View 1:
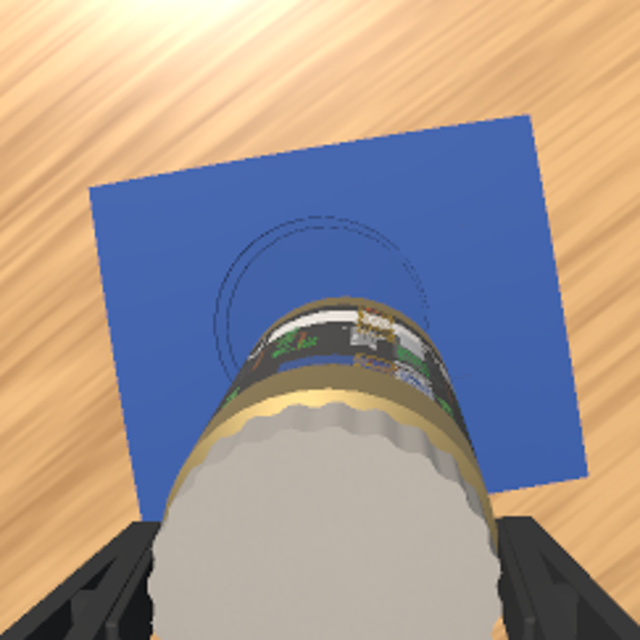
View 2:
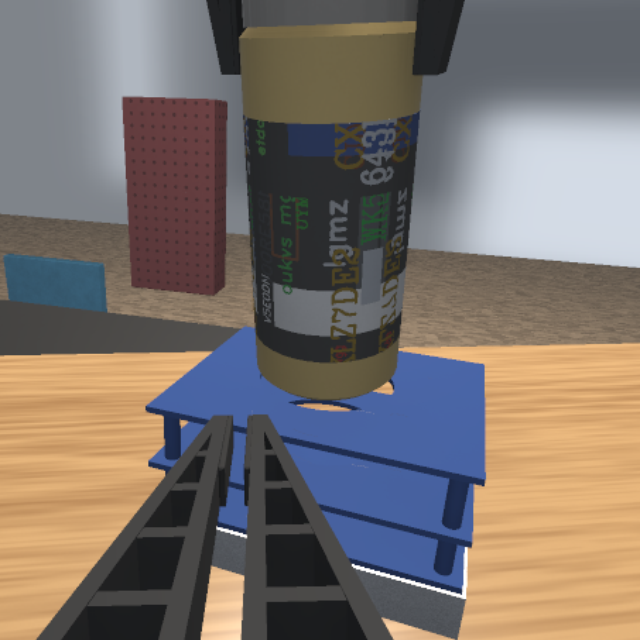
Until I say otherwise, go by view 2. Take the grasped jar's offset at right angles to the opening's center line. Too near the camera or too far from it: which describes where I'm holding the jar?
Too near the camera.

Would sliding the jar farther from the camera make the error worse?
No

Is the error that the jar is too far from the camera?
No

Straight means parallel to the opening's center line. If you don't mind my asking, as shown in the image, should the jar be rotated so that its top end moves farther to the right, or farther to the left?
Its top end should move 3° farther to the right.

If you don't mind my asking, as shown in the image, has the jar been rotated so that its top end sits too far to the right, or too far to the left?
Its top end sits 3° too far to the left.

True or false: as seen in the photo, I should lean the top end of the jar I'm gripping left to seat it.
False

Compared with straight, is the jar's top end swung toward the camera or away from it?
The top end is swung toward the camera.

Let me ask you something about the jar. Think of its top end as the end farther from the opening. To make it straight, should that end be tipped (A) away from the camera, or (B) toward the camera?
A
